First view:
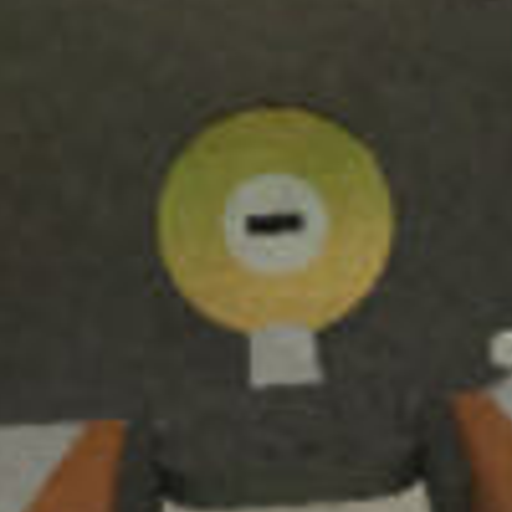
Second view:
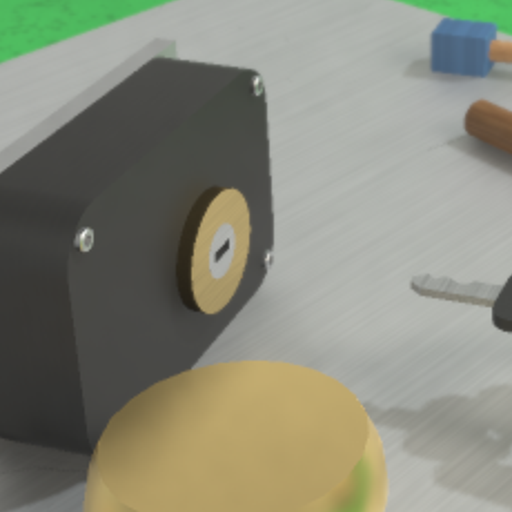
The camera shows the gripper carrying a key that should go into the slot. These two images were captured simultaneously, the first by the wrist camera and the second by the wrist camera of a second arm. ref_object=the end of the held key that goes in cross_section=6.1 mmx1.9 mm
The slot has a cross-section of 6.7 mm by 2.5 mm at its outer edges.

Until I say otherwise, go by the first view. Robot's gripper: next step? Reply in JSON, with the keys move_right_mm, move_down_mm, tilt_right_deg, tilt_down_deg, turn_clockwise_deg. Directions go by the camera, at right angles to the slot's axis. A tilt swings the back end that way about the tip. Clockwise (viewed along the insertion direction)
{"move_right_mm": 0.1, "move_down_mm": 0.0, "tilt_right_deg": 0, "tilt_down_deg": 0, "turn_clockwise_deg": 0}
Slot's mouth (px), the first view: (275, 224)
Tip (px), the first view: (282, 332)
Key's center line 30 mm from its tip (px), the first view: (290, 444)
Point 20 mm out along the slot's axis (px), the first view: (278, 268)
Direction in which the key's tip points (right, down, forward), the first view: [0.07, -0.25, 0.97]
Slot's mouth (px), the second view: (222, 250)
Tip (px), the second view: (411, 282)
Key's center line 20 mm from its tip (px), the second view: (503, 297)
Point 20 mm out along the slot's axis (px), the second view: (308, 265)
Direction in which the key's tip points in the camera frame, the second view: [-0.97, -0.13, 0.21]
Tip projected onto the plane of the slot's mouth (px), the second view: (221, 251)
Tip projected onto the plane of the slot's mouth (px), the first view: (274, 223)
